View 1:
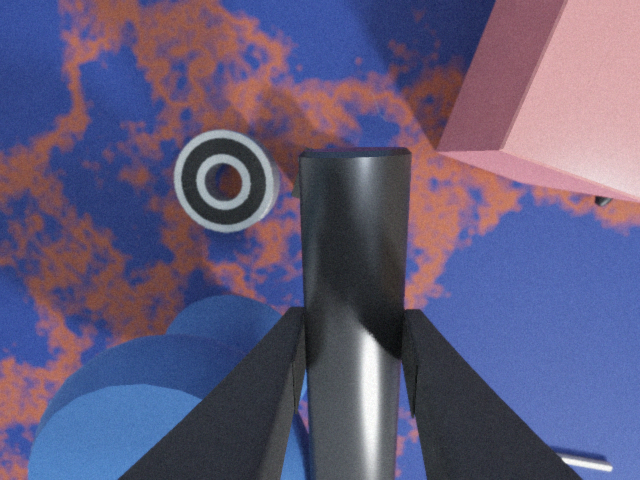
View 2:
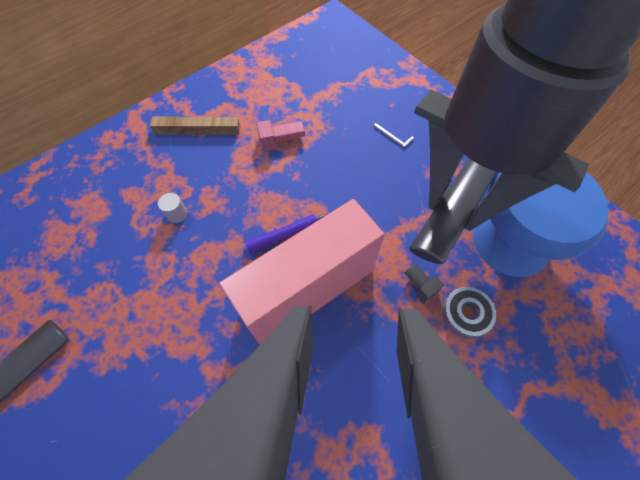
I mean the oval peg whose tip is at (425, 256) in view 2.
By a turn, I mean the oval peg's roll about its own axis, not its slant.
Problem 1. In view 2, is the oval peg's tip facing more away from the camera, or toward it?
toward

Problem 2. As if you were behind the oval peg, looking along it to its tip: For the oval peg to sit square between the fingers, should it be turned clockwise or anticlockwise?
anticlockwise
